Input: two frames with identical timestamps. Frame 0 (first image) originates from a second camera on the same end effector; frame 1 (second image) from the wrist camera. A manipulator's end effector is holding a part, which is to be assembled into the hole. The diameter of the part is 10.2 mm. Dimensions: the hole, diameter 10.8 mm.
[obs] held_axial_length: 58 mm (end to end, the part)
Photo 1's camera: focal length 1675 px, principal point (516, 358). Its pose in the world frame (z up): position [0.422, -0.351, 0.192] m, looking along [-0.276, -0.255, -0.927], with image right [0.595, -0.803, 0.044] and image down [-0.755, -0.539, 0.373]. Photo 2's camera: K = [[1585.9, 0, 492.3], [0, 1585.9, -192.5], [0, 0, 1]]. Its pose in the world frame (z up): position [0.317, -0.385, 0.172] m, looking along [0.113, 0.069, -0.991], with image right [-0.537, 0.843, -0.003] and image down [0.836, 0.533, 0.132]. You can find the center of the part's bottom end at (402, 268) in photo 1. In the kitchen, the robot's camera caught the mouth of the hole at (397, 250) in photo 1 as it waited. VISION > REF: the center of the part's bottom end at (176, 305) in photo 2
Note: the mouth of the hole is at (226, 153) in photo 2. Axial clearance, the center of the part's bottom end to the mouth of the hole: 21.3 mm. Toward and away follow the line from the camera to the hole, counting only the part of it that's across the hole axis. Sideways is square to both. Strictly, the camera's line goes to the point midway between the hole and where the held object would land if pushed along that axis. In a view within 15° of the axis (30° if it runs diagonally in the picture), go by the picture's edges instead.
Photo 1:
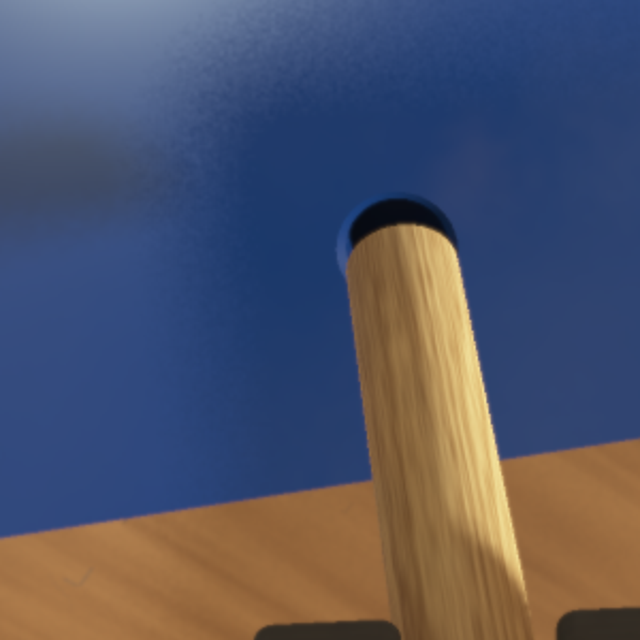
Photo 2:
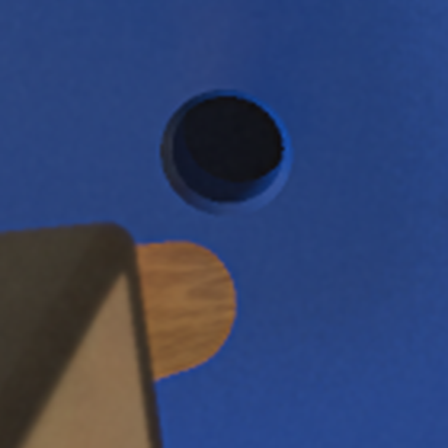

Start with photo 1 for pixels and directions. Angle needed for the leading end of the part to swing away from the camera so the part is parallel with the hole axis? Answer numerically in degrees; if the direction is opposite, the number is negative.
21
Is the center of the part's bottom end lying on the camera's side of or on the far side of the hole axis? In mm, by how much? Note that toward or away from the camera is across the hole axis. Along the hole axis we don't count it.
Camera's side, 5.3 mm
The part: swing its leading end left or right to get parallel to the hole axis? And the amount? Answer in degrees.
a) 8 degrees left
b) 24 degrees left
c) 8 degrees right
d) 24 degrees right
c
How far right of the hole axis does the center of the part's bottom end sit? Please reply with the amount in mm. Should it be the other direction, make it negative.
0.6
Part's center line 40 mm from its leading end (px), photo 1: (460, 617)
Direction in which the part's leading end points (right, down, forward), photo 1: [-0.16, -0.68, 0.72]
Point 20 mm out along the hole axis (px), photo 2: (185, 237)
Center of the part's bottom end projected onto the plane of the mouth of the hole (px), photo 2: (220, 206)
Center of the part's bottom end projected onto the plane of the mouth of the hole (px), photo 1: (406, 201)
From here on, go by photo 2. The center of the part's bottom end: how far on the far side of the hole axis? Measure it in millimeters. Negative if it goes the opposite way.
5.1
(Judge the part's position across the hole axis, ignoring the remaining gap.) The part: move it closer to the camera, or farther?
Closer
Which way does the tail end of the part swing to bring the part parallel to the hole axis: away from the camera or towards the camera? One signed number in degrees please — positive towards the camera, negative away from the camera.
-16
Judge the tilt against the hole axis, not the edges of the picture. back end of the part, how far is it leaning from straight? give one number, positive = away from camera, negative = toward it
-16°
